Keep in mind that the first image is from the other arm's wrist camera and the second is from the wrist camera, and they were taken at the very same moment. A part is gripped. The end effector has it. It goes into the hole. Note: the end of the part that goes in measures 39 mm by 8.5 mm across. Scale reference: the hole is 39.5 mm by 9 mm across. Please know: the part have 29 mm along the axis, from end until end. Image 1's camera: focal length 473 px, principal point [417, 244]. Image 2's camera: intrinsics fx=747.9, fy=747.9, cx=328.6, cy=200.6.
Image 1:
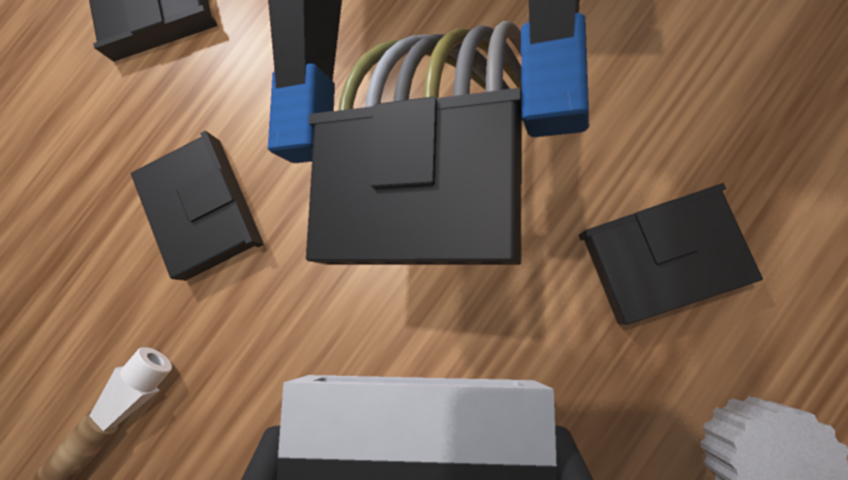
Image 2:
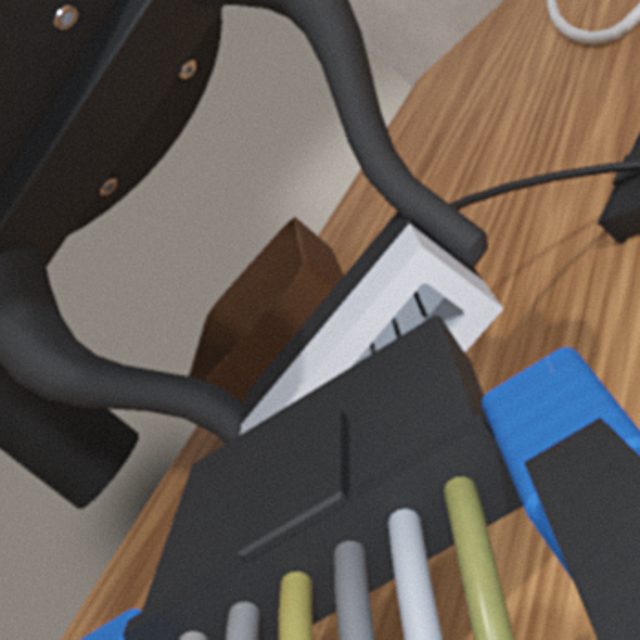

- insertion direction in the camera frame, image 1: [-0.02, 0.98, -0.19]
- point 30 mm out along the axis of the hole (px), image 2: [389, 507]
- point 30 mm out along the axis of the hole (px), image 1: [421, 230]
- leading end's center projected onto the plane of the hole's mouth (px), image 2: [323, 344]
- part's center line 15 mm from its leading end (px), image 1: [412, 182]
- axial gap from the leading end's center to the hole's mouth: 21.5 mm
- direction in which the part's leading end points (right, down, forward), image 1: [-0.03, 0.99, -0.13]
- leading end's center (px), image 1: [409, 262]
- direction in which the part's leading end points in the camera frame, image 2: [0.02, -0.22, 0.98]
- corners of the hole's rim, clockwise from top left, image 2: [424, 280], [467, 313], [313, 488], [270, 460]
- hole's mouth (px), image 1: [418, 381]
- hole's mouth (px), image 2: [367, 388]

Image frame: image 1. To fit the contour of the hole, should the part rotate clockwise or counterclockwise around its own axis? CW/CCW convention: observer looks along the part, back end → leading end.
counterclockwise
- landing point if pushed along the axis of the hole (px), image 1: [406, 386]

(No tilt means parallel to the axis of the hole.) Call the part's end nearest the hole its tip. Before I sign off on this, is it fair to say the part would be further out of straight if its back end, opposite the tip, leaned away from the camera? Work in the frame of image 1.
No

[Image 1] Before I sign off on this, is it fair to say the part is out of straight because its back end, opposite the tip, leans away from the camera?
No

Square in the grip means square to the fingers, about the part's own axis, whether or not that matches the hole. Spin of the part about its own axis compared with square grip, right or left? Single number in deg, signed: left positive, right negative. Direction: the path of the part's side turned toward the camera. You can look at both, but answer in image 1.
0
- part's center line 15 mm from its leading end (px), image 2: [326, 483]
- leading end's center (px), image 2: [328, 415]

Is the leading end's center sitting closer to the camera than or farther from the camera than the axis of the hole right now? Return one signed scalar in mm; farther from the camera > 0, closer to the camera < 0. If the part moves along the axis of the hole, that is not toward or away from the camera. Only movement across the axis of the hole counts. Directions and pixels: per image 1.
-10.3

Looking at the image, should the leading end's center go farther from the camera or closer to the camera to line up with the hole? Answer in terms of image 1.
farther
